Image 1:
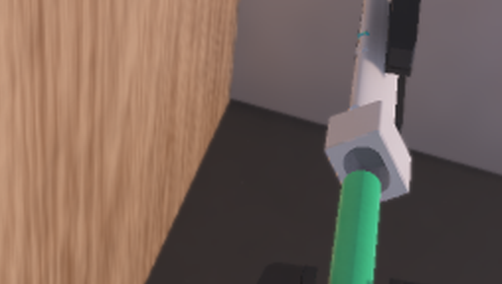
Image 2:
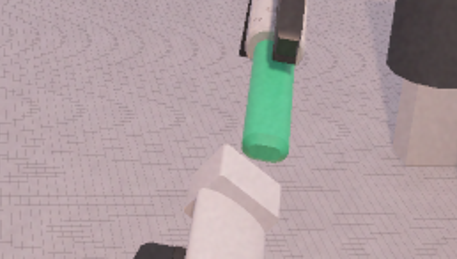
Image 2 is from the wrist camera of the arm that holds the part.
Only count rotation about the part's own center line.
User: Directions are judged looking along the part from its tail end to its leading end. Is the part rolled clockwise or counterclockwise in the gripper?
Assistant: clockwise
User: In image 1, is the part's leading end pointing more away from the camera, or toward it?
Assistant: toward
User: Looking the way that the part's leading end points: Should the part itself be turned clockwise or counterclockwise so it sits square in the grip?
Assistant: counterclockwise
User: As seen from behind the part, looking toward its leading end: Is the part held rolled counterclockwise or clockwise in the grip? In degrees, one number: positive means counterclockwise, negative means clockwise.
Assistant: -31
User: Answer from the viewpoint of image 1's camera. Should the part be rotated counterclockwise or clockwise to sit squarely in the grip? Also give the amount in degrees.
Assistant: 31° clockwise
